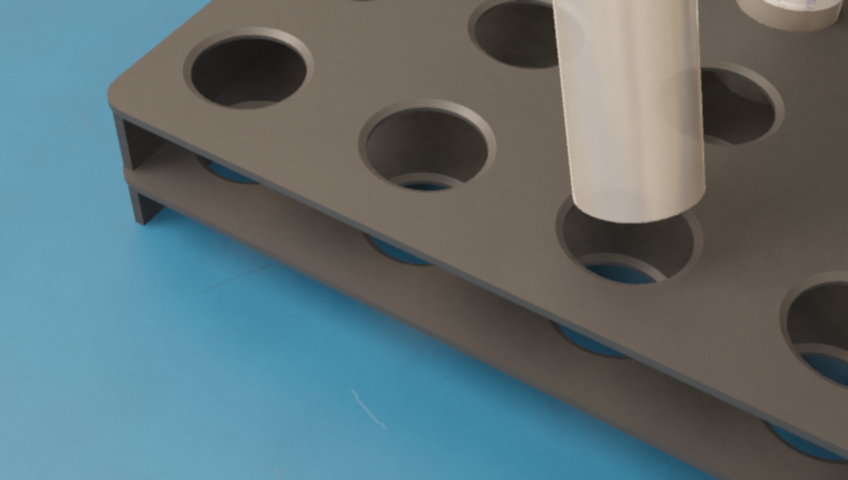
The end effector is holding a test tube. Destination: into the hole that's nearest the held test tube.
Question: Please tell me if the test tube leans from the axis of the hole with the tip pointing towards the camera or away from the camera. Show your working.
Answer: If it were straight, the test tube would be seen about 46° from end-on
It's seen about 62° from end-on
Its top leans 62 - 46 = 16° away from the camera, so its tip points towards the camera
=> Towards
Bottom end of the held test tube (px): [638, 194]
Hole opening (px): [629, 231]
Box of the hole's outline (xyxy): [563, 185, 695, 280]
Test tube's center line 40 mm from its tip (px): [625, 14]
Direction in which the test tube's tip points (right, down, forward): [0.15, 0.86, 0.48]
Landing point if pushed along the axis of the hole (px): [630, 230]
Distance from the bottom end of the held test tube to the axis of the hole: 0.3 mm
